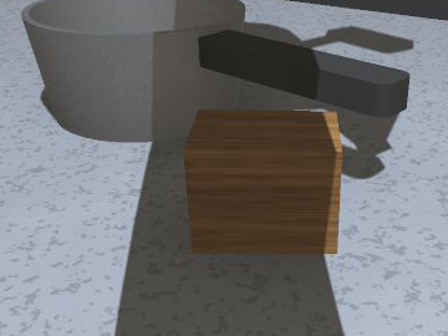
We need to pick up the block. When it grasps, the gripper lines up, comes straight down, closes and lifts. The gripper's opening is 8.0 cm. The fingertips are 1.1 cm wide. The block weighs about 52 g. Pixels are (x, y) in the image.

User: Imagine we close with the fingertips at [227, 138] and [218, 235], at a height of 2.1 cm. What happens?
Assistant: It's held firmly, and lifts cleanly.
